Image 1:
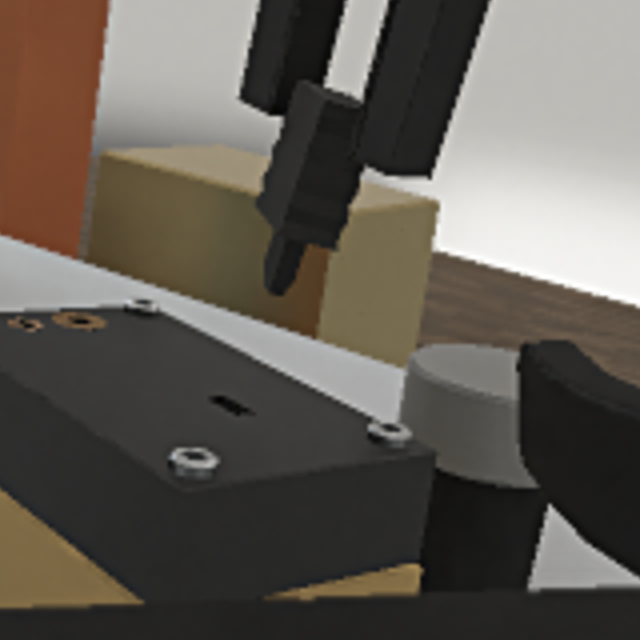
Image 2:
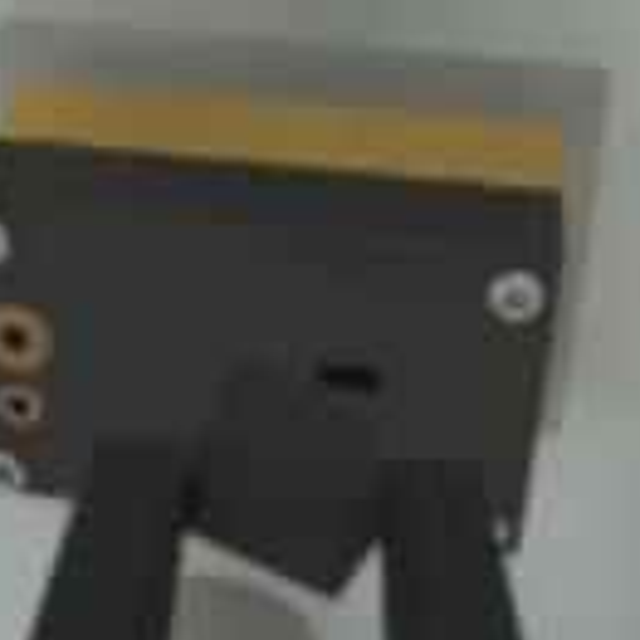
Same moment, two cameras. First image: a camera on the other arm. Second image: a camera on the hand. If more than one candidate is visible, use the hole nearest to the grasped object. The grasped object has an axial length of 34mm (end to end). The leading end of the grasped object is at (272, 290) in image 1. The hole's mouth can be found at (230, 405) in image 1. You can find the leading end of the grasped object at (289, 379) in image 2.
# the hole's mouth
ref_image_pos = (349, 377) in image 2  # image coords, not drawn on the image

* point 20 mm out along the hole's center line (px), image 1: (248, 284)
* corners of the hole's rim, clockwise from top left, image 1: (205, 397), (224, 395), (255, 413), (236, 415)
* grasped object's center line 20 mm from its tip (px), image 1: (311, 177)
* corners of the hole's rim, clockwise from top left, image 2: (319, 362), (381, 368), (379, 393), (317, 386)
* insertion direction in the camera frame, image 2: [0.20, -0.43, 0.88]
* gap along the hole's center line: 17 mm
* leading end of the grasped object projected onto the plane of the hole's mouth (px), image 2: (308, 306)
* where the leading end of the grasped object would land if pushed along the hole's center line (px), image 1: (257, 388)

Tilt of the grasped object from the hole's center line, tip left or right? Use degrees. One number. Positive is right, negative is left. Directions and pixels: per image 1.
-10.1

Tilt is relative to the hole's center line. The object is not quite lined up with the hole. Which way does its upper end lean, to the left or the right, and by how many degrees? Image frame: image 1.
To the right, 10.1°

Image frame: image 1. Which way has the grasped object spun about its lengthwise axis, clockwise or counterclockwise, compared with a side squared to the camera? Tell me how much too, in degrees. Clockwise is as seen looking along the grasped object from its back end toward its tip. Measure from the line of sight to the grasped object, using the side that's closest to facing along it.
Unclear from this view: probably between 8.0° clockwise and 31.0° counterclockwise. A closer look or another angle would help.

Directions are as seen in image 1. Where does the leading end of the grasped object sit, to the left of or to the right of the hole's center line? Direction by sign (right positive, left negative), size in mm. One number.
4

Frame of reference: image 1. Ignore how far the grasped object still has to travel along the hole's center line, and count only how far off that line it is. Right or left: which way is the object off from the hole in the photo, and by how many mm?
Right, 4 mm

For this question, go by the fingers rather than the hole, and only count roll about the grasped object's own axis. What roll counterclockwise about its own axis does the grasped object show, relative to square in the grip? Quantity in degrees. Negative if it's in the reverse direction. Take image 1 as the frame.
-25.0

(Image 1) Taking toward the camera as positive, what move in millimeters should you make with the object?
11 mm

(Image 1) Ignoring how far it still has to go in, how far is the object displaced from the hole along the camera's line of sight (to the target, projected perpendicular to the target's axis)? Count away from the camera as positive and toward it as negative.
+11 mm

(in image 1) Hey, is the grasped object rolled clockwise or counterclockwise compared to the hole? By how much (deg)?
25.8° clockwise

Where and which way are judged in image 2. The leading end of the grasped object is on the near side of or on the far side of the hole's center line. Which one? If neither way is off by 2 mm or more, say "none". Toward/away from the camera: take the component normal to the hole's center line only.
near side
